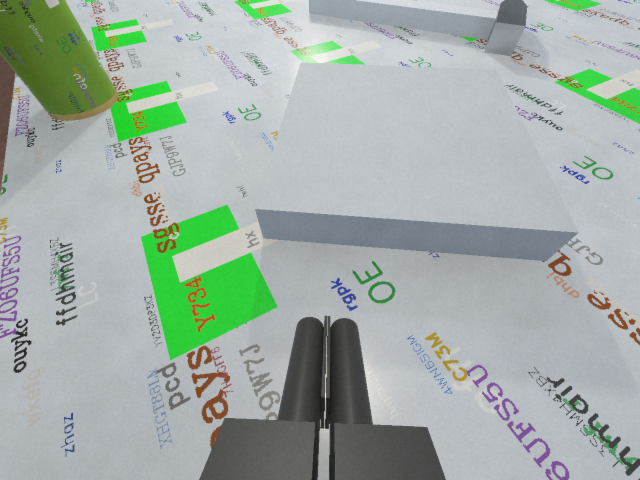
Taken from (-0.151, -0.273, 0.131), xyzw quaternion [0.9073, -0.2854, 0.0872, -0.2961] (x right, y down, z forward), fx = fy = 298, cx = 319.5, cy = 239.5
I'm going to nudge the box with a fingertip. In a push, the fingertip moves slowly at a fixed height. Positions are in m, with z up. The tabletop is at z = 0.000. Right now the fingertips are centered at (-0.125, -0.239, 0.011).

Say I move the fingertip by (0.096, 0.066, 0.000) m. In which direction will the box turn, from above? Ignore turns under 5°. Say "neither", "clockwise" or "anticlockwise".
neither

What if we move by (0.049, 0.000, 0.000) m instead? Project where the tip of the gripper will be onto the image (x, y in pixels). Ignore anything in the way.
(413, 267)
